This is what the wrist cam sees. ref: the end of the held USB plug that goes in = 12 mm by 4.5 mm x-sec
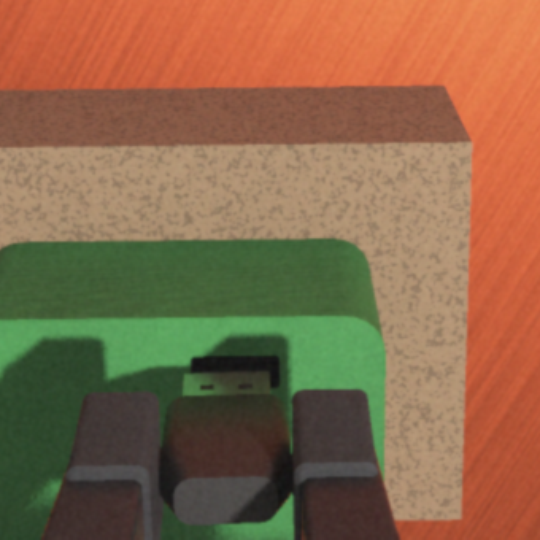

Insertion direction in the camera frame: [0.00, -0.26, 0.97]
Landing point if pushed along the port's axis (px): (227, 377)
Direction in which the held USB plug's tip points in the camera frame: [-0.03, -0.13, 0.99]
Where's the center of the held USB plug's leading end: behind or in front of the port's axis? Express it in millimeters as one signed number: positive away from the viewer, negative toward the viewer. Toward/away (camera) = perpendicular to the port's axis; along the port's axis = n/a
0.9
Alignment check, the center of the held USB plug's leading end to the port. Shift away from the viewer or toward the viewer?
Toward
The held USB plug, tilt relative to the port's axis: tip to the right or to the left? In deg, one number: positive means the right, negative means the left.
-1
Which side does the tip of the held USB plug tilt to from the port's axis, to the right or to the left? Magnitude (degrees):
Left, 1°
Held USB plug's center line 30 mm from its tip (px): (226, 478)
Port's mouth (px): (235, 372)
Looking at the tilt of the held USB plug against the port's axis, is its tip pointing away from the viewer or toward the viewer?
Away
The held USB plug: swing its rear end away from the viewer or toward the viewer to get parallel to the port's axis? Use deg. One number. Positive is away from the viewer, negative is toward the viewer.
7
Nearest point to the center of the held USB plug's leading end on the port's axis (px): (235, 381)
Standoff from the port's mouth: 2.8 mm
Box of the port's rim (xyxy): [190, 355, 280, 389]
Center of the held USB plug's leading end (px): (226, 387)
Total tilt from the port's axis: 7°
